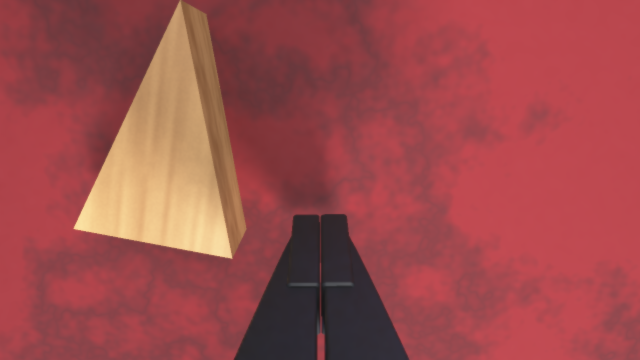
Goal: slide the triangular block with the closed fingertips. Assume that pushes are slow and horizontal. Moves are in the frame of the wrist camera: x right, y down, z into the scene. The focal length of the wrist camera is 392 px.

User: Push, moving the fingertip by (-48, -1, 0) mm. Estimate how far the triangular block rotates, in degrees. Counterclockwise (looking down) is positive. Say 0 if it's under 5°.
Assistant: -42

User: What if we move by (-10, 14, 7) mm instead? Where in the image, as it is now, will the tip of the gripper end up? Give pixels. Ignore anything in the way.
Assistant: (289, 277)
